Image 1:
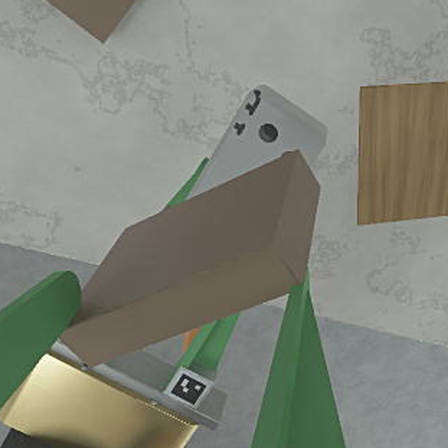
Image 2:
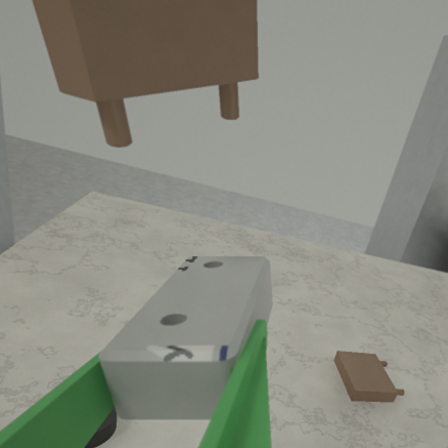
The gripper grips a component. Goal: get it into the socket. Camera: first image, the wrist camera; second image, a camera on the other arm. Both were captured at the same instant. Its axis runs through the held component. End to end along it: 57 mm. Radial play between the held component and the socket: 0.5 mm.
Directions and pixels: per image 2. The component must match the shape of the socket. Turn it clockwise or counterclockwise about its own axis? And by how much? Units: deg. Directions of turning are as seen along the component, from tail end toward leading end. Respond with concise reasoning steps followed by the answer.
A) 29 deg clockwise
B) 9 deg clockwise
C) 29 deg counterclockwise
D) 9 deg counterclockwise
Across its leading end, its midline runs from (109, 146) to (236, 116)
Matched to the socket, that would run from (153, 154) to (203, 111)
So it's rolled about 29° clockwise
=> C

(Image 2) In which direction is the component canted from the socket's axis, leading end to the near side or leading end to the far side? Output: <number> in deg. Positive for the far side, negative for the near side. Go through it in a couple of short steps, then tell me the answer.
If it were straight, the component would be seen about 88° from end-on
It's seen about 76° from end-on
Its tail end leans 88 - 76 = 12° to the near side, so its leading end points to the far side
=> +12

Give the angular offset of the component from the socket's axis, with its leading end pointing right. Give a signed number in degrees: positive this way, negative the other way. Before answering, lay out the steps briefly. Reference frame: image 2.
Leading end at (182, 129)
20 mm back along its center line: (171, 50)
If it were straight, that would be at (170, 50)
The difference has a component of 1.1 px right
At about 3.87 px/mm, that's 1.1 / 3.87 = 0.3 mm
Its tail end leans asin(0.3 / 20) = 1° that way, so its leading end points left
=> -1

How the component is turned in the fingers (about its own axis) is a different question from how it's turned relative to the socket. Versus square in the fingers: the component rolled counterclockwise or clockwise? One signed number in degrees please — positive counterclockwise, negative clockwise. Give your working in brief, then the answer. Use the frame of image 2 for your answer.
Across its leading end, its midline runs from (109, 146) to (236, 116)
Square in the fingers, that would run from (91, 136) to (256, 124)
So it's rolled about 25° counterclockwise
=> +25

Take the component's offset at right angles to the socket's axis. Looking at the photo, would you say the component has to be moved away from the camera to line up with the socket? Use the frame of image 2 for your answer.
No
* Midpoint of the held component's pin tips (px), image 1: (229, 188)
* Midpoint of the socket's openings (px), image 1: (239, 179)
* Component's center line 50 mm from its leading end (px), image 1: (181, 291)
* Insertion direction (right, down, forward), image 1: [-0.01, -0.40, 0.92]
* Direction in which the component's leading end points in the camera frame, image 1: [0.04, -0.58, 0.81]
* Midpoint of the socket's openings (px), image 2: (196, 287)
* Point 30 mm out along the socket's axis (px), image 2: (181, 194)
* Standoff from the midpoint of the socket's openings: 46.8 mm
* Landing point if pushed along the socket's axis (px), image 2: (204, 274)
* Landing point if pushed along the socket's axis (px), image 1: (253, 153)

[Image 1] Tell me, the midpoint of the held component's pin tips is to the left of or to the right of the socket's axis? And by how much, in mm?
Right, 6.1 mm

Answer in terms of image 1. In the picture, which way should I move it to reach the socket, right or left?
left
